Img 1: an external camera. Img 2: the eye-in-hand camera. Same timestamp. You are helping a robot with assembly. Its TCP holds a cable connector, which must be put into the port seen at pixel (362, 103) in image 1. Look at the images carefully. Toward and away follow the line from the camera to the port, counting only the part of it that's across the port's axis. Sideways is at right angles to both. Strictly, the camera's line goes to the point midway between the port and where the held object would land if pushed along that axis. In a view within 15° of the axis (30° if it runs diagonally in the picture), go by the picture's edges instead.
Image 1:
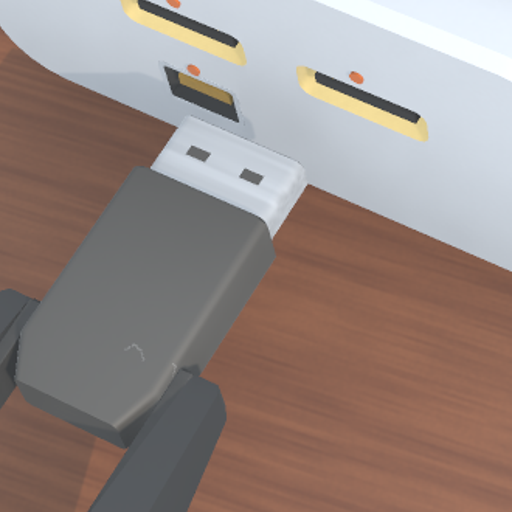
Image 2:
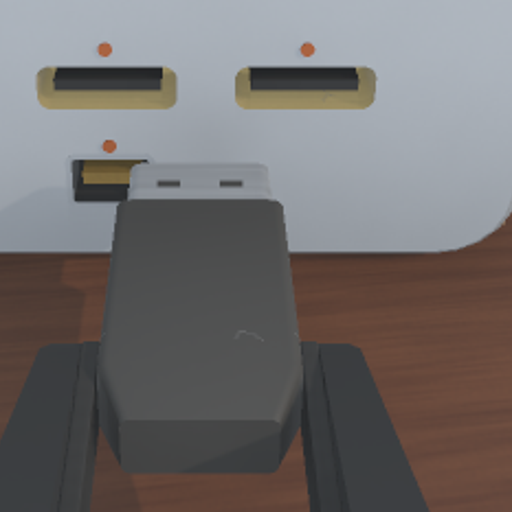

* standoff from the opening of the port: 8 mm
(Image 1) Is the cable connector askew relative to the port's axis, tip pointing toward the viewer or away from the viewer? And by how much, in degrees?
0 degrees
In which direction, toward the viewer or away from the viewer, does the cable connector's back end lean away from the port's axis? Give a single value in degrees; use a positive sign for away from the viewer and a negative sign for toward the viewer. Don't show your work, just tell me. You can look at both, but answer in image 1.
0
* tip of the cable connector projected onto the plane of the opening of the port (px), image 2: x=199, y=149
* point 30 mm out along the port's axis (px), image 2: x=330, y=219
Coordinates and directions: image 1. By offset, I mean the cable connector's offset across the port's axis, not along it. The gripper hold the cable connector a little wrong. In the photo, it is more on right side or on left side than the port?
Left side
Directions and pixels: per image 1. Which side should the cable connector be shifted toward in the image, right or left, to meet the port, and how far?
Right, 10 mm
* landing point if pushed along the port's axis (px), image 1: x=275, y=106
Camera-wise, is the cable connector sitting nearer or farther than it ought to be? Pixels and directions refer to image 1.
farther
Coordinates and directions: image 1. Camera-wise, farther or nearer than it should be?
Farther
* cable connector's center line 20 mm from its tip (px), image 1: x=171, y=263
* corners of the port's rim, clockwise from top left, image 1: x=294, y=61, x=425, y=116, x=429, y=145, x=300, y=91
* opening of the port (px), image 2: x=305, y=88
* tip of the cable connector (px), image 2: x=199, y=180
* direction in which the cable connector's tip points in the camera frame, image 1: [0.46, -0.79, 0.40]
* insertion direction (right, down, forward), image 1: [0.46, -0.79, 0.40]
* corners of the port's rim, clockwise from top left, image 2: x=235, y=66, x=377, y=66, x=373, y=109, x=234, y=109
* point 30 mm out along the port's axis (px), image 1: x=247, y=282
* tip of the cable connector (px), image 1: x=247, y=149
